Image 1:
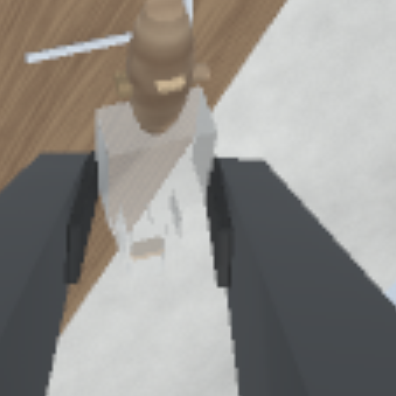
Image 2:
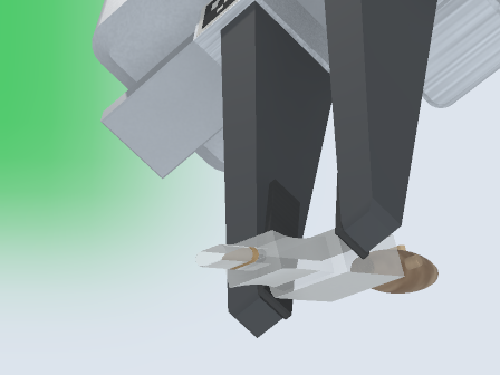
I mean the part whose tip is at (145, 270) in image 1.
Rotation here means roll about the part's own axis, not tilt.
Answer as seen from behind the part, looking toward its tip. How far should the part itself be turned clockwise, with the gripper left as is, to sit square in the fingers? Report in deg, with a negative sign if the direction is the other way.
17
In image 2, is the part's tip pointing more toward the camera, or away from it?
toward
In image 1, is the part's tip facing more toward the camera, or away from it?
away
